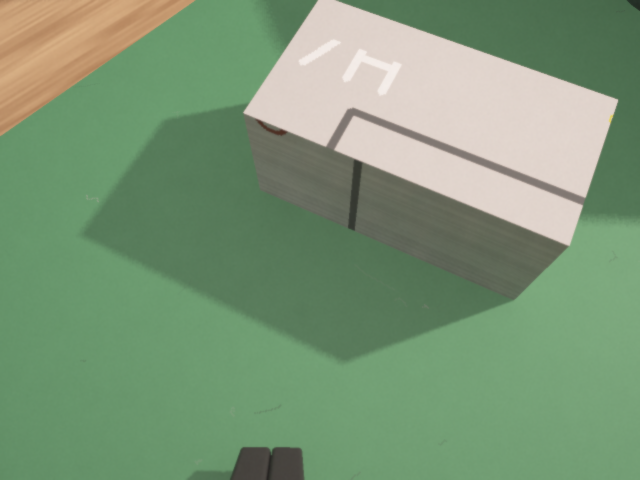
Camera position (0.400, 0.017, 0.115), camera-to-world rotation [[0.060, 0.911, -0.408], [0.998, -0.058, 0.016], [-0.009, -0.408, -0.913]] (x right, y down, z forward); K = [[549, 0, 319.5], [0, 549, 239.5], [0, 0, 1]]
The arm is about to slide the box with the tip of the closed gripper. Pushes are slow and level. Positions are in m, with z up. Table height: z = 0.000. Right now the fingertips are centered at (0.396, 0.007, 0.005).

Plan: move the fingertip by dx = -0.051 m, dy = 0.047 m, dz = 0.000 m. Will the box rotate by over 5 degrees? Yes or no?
Yes

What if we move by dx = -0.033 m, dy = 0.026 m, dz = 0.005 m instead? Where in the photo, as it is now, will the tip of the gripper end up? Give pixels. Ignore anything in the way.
(392, 284)
